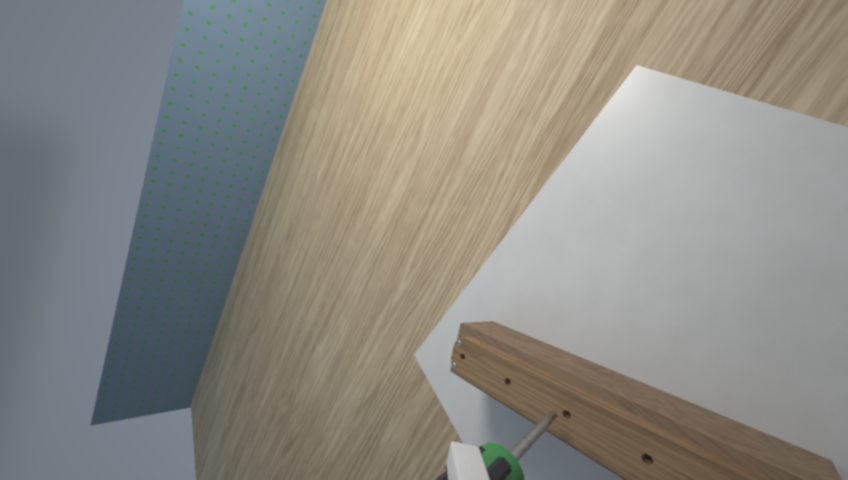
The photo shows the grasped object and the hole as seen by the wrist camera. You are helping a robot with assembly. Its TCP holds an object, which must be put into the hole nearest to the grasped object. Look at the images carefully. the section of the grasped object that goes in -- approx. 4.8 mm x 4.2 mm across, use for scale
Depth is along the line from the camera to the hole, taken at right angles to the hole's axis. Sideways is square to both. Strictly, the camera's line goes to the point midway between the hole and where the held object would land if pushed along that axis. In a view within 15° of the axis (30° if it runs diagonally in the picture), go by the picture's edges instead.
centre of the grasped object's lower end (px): (553, 414)
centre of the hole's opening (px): (566, 414)
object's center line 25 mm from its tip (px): (538, 429)
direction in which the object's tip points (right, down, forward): [0.62, 0.11, 0.78]
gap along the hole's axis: 8 mm
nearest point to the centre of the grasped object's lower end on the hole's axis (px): (560, 417)
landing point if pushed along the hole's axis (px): (559, 410)
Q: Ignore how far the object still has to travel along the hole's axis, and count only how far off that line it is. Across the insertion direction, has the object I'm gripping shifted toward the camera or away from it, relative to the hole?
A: It has shifted away from the camera.
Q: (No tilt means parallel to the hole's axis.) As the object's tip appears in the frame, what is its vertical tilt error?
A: Tip tilted up
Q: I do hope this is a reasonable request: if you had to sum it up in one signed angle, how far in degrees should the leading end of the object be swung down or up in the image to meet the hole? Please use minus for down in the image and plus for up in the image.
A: -7°
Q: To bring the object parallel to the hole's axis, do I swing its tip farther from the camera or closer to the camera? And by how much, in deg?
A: 4 degrees closer
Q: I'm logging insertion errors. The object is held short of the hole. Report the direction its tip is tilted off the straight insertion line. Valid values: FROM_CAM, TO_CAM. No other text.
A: FROM_CAM
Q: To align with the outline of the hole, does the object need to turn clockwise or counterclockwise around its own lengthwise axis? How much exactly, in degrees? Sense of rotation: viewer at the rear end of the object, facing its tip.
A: Hard to tell from this view: somewhere between 19 degrees clockwise and 13 degrees counterclockwise. A closer look or another angle would help.
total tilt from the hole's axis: 8 degrees
